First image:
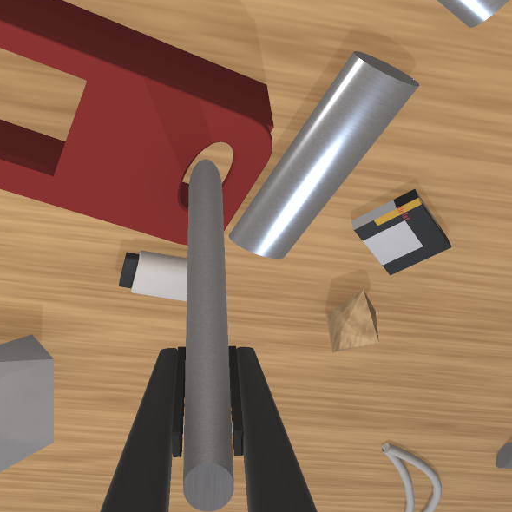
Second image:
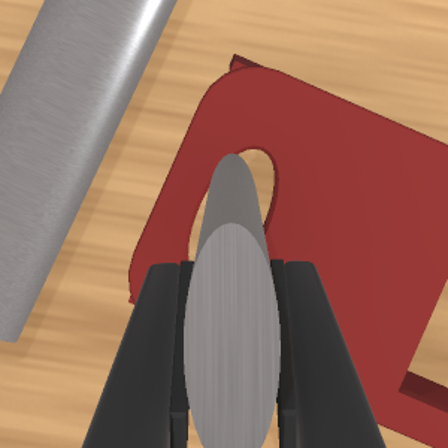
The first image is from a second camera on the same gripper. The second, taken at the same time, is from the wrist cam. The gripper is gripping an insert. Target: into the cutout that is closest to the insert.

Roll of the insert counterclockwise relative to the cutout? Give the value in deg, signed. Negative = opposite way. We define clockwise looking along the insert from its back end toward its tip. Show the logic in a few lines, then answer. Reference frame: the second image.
Across its tip, its midline runs from (205, 222) to (259, 221)
Matched to the cutout, that would run from (208, 211) to (257, 233)
So it's rolled about 24° counterclockwise
So: 24
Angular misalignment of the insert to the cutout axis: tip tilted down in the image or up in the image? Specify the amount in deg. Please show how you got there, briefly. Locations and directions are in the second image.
Tip at (232, 222)
50 mm back along its center line: (232, 266)
If it were straight, that would be at (233, 286)
The difference has a component of 20.0 px up in the image
At about 5.89 px/mm, that's 20.0 / 5.89 = 3.4 mm
Its back end leans asin(3.4 / 50) = 4° that way, so its tip points down in the image
So: 4° down
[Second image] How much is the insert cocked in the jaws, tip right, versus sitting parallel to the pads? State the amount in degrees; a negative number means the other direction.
0
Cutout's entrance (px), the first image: (206, 179)
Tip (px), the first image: (205, 191)
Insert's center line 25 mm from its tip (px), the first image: (206, 244)
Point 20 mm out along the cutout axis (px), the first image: (206, 216)
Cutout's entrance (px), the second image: (231, 219)
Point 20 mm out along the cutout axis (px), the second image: (231, 240)
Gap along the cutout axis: 6.2 mm
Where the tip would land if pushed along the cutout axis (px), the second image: (232, 216)
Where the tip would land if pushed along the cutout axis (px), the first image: (205, 180)
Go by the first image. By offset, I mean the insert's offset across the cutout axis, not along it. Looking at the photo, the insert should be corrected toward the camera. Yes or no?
Yes
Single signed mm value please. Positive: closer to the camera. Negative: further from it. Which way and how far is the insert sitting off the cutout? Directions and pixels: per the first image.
-0.7
